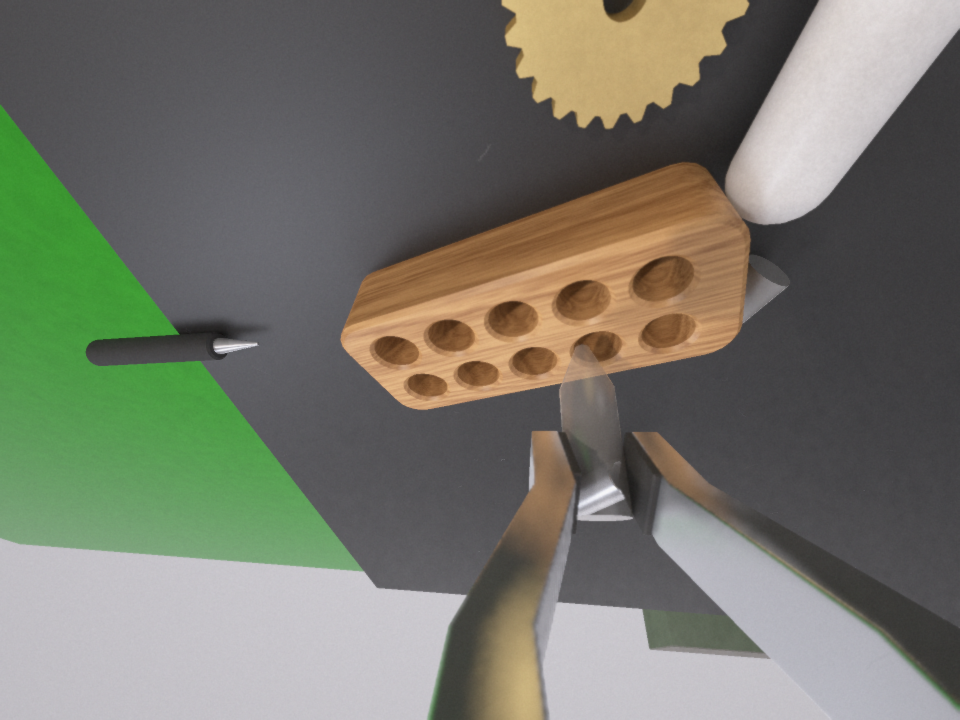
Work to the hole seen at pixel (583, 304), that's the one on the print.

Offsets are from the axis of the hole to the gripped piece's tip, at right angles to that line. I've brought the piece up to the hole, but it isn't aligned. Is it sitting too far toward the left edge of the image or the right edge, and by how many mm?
The left edge, 2.5 mm

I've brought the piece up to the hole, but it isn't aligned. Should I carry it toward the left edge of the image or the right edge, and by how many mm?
The right edge, 2.5 mm

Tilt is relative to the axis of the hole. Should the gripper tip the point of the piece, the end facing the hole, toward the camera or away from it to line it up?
Away from it

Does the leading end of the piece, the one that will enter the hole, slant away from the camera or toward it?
toward

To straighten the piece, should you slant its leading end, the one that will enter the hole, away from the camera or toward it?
away

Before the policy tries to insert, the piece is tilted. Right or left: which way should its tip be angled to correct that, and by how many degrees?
Left, 2 degrees

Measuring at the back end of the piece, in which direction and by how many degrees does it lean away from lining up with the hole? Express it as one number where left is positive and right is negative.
+2°

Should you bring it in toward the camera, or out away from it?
In toward the camera
